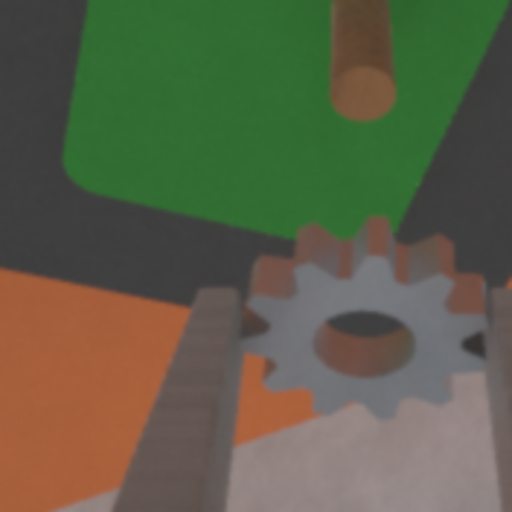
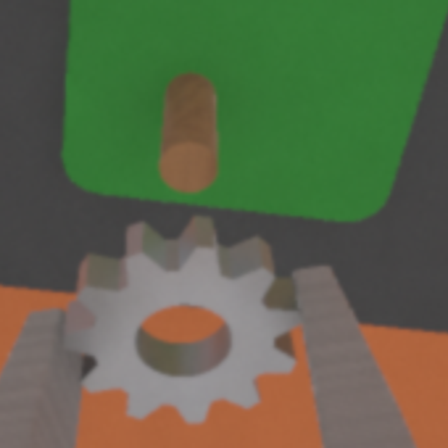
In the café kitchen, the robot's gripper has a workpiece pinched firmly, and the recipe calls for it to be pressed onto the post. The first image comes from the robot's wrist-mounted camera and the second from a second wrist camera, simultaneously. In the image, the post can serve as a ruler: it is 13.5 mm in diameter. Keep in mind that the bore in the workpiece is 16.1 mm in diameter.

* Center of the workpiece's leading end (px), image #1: (365, 305)
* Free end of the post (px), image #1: (363, 94)
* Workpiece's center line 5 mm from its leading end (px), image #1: (365, 329)
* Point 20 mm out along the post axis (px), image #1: (364, 155)
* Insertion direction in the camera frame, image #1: [-0.02, -0.62, 0.78]
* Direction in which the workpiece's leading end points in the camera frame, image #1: [0.03, -0.62, 0.78]
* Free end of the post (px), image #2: (188, 168)
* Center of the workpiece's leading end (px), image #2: (182, 308)
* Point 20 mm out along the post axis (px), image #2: (187, 218)
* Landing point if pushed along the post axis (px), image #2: (186, 151)
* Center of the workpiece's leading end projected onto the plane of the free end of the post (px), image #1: (361, 112)

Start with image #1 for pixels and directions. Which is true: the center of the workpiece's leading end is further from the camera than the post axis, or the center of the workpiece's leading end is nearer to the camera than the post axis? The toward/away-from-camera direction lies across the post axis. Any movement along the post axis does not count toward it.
Further

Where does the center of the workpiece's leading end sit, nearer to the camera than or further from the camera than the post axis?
Further

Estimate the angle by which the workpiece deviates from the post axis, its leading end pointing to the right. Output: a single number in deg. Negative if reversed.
3
